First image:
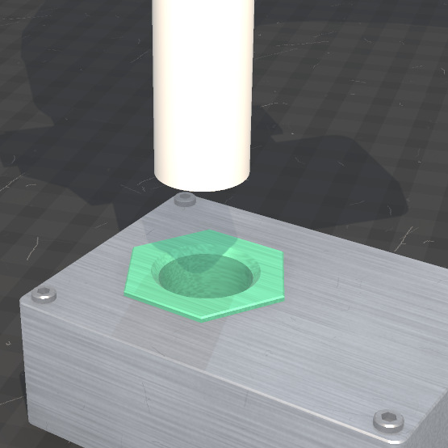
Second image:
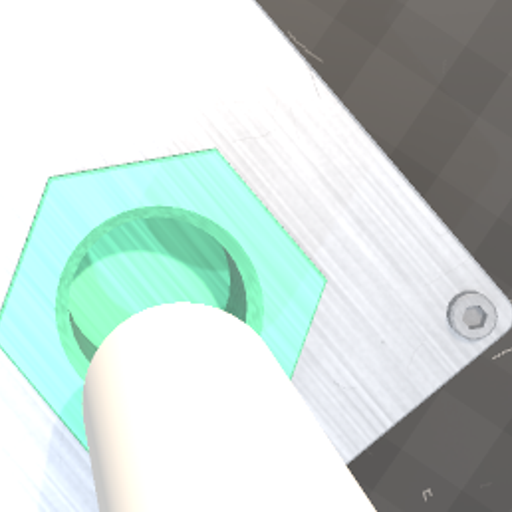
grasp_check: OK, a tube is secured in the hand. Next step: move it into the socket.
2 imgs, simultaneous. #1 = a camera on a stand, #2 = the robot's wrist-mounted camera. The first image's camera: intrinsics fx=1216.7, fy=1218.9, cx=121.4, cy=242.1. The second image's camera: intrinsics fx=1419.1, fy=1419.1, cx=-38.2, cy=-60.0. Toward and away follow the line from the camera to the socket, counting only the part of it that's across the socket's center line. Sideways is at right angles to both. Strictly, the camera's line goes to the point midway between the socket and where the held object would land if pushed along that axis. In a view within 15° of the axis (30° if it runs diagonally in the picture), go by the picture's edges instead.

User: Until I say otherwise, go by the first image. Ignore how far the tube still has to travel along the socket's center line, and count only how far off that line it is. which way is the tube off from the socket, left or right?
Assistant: left
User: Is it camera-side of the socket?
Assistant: No.
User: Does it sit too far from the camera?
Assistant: Yes.
